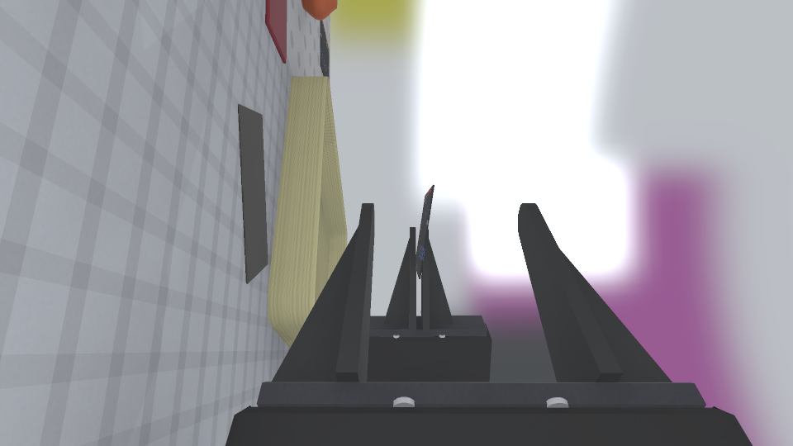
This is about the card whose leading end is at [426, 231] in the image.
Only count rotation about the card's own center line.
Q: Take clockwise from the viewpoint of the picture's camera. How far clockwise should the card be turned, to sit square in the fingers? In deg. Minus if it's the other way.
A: -9
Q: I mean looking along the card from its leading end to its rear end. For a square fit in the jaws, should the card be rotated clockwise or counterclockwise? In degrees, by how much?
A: Counterclockwise, 9°
